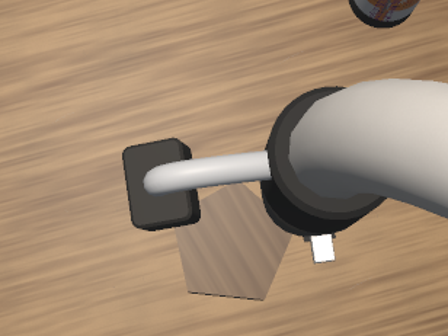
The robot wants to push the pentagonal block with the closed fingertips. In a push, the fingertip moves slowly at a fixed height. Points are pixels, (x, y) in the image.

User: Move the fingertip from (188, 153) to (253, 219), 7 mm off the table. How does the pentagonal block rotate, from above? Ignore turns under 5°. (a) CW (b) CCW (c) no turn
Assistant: a
